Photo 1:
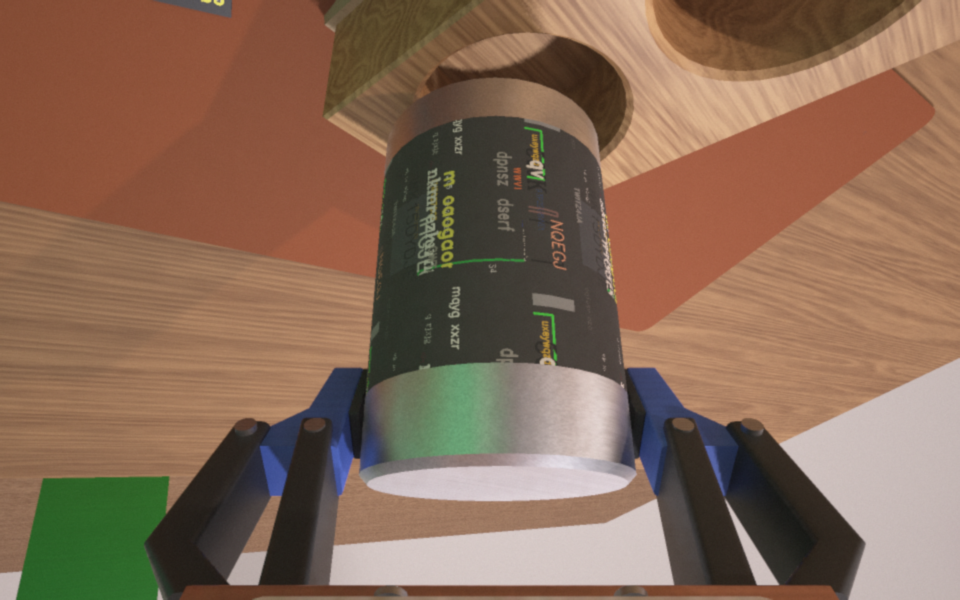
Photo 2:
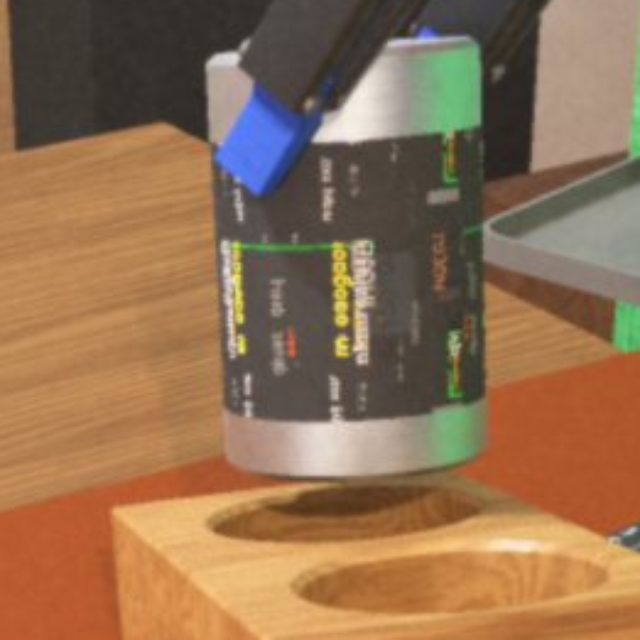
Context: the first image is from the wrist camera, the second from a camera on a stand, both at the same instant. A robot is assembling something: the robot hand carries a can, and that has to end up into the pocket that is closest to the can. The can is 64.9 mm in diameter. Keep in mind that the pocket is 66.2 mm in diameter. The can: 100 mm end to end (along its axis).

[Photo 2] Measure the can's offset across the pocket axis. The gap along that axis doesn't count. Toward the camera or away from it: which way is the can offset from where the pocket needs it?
Away

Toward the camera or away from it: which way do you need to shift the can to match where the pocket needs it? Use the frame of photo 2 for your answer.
Toward

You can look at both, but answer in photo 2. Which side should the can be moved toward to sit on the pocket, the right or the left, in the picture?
left
